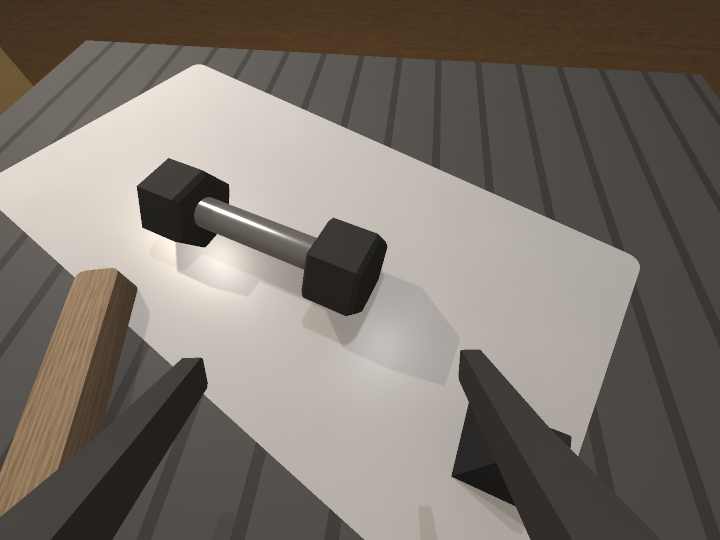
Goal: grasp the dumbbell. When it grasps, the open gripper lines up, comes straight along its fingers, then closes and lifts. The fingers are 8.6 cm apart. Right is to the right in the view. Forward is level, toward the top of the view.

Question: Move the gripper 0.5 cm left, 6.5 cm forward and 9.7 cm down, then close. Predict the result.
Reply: A finger catches its edge, and pushes it aside.

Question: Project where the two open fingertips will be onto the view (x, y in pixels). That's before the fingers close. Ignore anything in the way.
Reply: [277, 314] and [403, 310]

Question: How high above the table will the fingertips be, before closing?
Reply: 0.9 cm

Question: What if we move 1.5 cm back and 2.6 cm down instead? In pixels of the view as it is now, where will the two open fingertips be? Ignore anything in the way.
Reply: [223, 429] and [449, 422]
